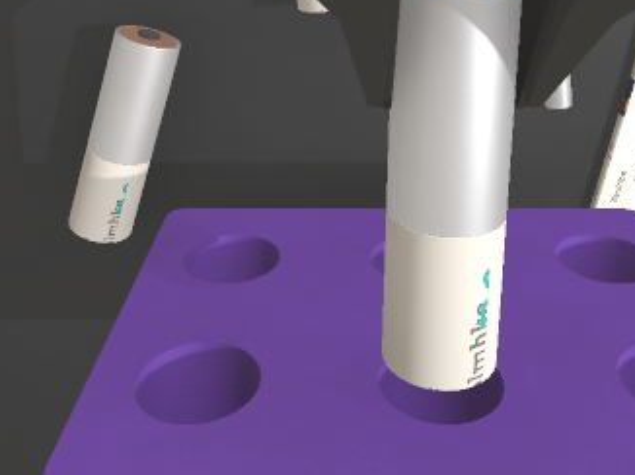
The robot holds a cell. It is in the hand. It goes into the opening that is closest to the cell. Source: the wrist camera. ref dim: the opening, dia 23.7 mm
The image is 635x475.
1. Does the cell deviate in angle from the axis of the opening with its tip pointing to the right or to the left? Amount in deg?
0.9° left
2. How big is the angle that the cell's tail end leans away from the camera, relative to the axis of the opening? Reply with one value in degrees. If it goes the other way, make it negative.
0.7
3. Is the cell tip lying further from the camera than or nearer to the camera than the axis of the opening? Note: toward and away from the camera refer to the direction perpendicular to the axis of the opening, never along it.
nearer
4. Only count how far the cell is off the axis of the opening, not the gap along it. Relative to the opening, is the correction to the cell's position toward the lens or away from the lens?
Away from the lens
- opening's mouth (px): (440, 380)
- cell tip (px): (438, 355)
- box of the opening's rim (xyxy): [378, 342, 504, 424]
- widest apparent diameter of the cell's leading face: 114 px
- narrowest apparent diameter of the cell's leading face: 69 px
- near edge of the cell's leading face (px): (437, 392)
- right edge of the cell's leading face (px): (495, 360)
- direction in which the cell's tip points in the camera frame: [-0.02, 0.97, 0.24]
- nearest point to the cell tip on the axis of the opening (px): (441, 348)
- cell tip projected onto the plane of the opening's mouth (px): (437, 387)
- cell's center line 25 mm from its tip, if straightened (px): (442, 232)
